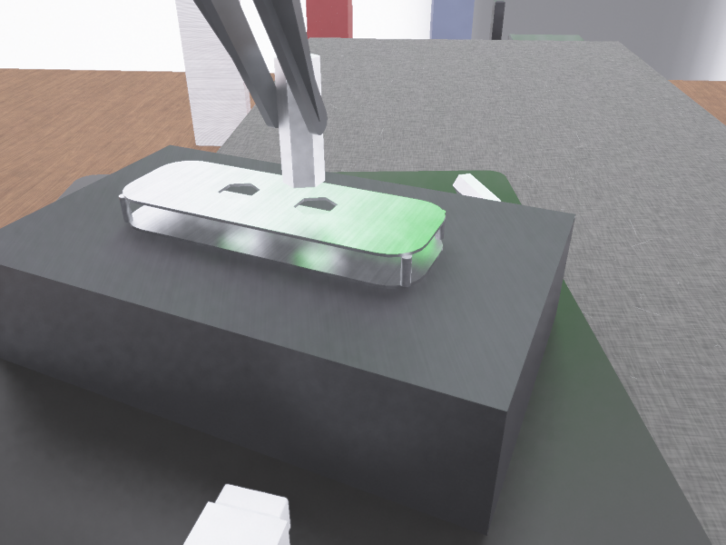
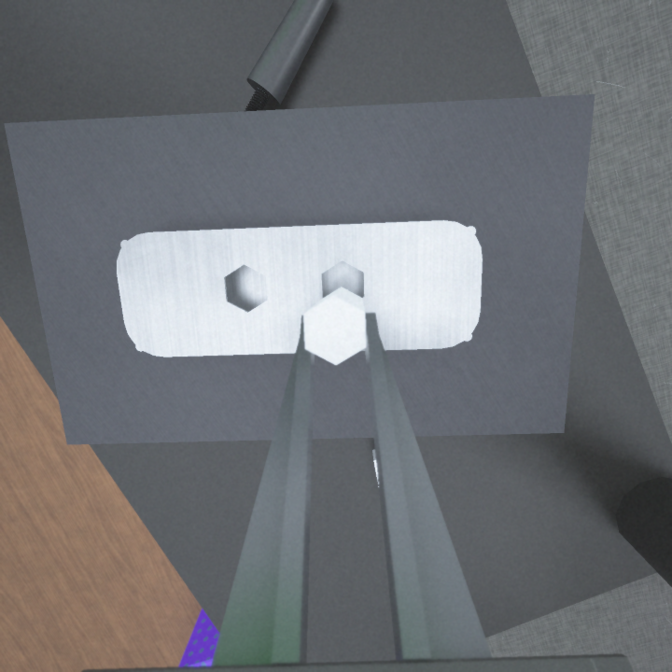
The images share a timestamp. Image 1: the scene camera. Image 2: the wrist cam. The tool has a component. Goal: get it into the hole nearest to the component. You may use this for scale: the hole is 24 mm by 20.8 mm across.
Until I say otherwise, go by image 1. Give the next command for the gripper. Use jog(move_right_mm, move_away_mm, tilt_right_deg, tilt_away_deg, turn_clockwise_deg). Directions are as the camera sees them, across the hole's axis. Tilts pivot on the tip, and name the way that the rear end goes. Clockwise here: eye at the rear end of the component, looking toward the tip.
jog(5.4, 8.3, 0, -3, 0)
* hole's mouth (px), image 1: [315, 205]
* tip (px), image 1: [304, 181]
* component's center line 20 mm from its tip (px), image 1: [301, 142]
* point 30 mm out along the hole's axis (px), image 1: [313, 151]
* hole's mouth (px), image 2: [342, 285]
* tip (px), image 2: [342, 310]
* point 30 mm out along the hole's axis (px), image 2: [342, 291]
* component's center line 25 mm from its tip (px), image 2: [339, 316]
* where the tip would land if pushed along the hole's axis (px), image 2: [342, 305]
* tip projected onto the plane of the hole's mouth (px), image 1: [305, 212]
